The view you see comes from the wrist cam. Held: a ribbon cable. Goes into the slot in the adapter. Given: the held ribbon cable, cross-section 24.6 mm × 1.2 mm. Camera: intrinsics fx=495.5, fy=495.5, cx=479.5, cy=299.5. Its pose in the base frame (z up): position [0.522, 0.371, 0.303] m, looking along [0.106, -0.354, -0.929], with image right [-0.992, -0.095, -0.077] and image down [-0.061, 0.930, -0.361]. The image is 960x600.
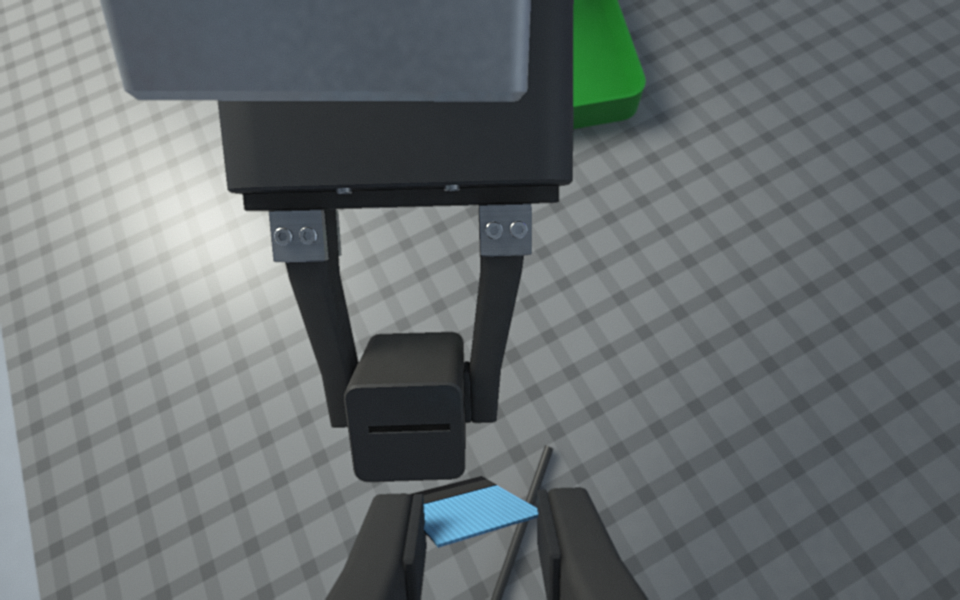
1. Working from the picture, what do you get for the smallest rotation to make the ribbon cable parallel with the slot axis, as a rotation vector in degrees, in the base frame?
[-24, 15, -17]
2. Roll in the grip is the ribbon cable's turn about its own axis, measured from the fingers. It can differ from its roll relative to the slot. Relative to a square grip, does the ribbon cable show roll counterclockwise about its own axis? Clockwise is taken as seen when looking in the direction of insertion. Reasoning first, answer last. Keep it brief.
Across its leading end, its midline runs from [396, 499] to [481, 477]
Square in the fingers, that would run from [395, 495] to [482, 481]
So it's rolled about 5° counterclockwise
=> yes
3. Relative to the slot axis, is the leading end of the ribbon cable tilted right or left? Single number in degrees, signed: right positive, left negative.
-19
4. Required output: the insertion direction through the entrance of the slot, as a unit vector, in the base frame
[0.14, -0.64, -0.75]
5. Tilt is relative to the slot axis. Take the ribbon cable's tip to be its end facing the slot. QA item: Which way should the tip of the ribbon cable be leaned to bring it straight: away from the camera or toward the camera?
The tip should be leaned 28° toward the camera.
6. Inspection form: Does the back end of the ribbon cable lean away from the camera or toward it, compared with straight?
The back end leans 28° toward the camera.
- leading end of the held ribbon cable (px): [440, 488]
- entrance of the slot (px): [409, 428]
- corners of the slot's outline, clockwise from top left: [367, 426], [449, 424], [449, 430], [368, 433]
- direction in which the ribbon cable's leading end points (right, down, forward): [-0.40, 0.09, 0.91]
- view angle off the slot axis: 35 degrees
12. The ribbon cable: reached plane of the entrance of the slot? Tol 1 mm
no
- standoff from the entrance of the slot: 25.7 mm
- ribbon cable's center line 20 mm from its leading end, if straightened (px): [435, 547]
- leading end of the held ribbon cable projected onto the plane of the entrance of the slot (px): [445, 432]
